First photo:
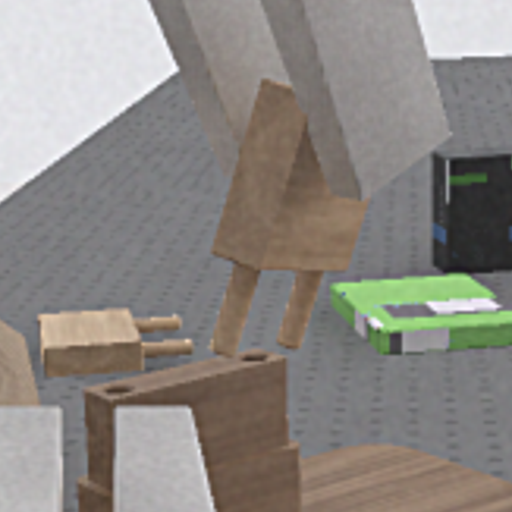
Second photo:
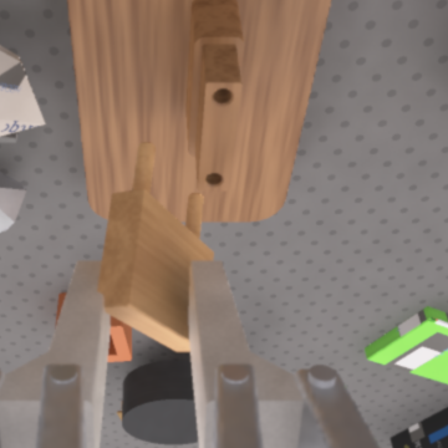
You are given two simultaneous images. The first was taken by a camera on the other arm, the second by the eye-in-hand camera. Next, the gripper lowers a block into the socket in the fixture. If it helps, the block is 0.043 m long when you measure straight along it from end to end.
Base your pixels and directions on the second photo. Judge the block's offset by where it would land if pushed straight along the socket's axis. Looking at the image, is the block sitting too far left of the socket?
Yes
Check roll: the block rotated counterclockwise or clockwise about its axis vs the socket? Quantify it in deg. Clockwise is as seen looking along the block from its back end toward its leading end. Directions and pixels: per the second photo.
counterclockwise, 28°
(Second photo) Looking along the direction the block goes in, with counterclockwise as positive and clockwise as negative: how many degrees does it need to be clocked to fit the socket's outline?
-28°
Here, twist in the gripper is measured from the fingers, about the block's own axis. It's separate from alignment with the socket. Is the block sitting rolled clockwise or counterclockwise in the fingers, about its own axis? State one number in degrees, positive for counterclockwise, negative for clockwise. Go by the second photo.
+29
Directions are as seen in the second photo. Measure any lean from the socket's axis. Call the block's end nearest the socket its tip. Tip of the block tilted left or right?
Right
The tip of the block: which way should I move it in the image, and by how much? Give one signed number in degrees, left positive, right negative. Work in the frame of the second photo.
8°
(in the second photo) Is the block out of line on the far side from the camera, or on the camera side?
On the far side from the camera, 4.6 mm.
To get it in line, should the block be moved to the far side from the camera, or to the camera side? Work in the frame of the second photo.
To the camera side, 4.6 mm.
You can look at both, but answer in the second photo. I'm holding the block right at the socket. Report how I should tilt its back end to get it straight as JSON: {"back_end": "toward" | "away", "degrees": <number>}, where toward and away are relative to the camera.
{"back_end": "toward", "degrees": 17}
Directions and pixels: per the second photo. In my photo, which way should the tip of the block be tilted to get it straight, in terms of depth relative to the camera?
Away from the camera
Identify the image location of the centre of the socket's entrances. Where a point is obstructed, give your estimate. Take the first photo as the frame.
(187, 372)
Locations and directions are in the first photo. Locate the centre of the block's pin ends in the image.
(255, 350)
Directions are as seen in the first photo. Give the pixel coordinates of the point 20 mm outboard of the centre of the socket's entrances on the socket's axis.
(182, 256)
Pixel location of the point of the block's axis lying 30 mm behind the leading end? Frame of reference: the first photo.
(309, 173)
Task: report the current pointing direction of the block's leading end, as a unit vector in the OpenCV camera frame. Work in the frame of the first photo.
[-0.27, 0.94, 0.19]
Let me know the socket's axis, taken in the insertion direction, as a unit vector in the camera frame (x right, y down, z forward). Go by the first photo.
[0.05, 0.96, 0.26]
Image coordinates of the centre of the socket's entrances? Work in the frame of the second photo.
(218, 141)
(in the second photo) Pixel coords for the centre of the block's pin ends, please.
(173, 171)
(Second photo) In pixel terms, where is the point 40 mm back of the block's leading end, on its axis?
(156, 321)
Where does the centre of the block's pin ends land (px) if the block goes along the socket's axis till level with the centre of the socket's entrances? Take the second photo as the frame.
(172, 158)
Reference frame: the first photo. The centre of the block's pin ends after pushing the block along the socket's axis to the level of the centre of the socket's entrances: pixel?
(256, 380)
